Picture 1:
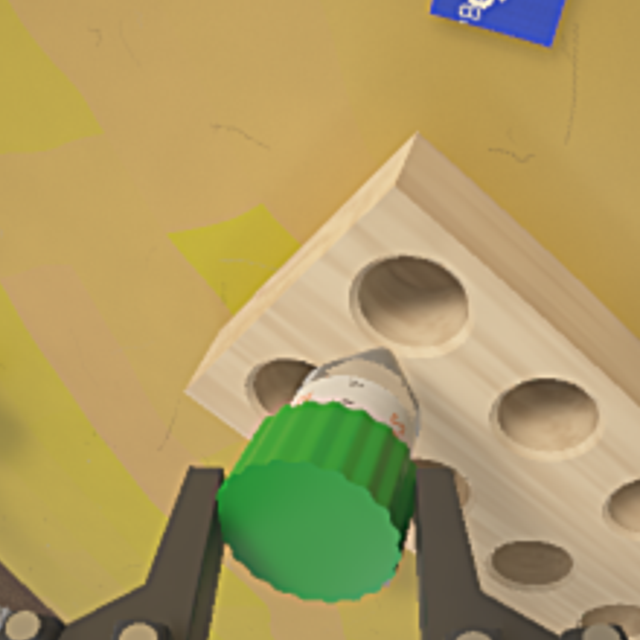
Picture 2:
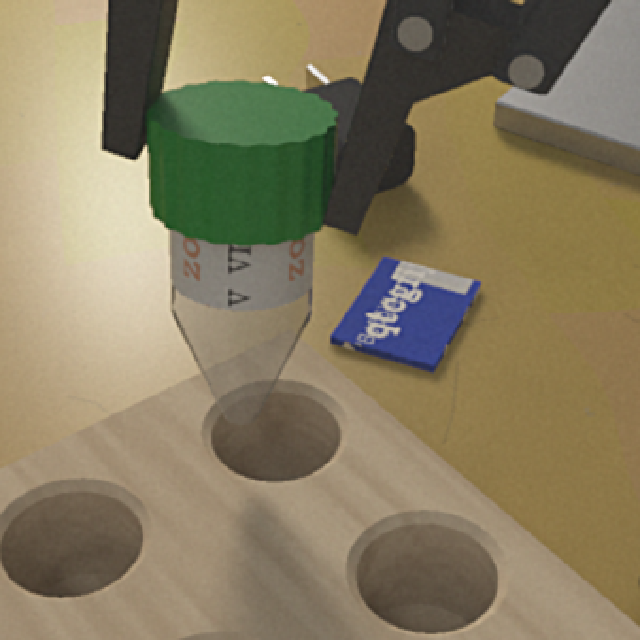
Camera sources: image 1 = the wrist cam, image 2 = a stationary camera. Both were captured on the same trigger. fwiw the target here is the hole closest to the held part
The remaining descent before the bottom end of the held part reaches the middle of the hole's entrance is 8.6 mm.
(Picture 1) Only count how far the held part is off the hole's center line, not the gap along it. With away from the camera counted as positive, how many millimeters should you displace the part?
-7 mm

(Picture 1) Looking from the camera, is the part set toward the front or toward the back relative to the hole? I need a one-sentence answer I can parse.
It is set toward the back.

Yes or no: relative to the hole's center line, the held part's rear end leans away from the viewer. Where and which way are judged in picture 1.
No

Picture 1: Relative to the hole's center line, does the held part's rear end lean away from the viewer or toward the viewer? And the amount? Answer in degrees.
11 degrees toward
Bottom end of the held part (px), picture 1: (382, 358)
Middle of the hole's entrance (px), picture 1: (411, 308)
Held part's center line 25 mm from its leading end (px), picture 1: (351, 430)
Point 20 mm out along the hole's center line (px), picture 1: (391, 374)
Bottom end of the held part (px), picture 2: (241, 415)
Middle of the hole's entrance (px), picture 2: (275, 429)
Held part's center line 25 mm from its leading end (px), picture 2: (242, 280)
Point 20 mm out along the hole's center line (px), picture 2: (272, 341)
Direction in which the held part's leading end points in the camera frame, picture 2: [-0.07, 0.83, 0.56]
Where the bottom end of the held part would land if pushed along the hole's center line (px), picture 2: (243, 452)
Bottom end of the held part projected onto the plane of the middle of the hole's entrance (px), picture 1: (391, 331)

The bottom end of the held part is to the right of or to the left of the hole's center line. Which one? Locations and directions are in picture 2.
Left

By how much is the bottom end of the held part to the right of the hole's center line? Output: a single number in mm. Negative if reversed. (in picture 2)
-6

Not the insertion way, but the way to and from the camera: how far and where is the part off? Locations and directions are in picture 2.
5 mm too close to the camera

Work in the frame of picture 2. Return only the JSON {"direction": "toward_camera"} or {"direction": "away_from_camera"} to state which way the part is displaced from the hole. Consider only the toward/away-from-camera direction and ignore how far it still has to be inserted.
{"direction": "toward_camera"}
